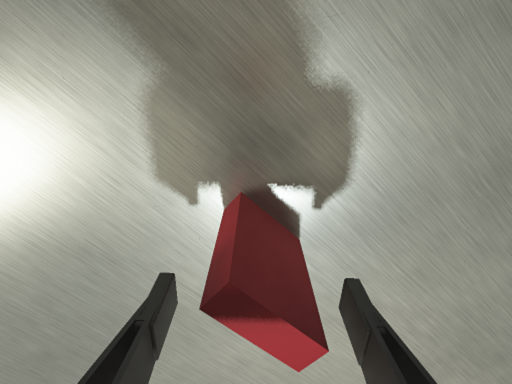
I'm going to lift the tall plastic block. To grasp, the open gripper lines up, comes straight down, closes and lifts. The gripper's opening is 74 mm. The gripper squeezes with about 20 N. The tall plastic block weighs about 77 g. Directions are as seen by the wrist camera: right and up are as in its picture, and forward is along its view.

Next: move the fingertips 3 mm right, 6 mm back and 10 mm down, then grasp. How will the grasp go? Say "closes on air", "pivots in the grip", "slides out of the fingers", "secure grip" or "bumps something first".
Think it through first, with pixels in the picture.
Open fingertips: [180, 316] and [352, 321]
Their height above the table: 79 mm
Way in: clear.
The fingers overlap it by 7 mm from their tips.
Width at the pads: 47 mm
Once gripped, the pads press on it head-on.
Weight: about 77 g
Center of mass: [264, 264], 2 mm horizontally from the middle of where it's gripped
The pads can hold that.
Answer: secure grip

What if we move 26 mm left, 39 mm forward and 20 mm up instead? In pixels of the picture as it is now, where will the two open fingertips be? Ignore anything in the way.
[151, 232] and [276, 236]

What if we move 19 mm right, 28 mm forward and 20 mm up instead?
[226, 234] and [360, 238]
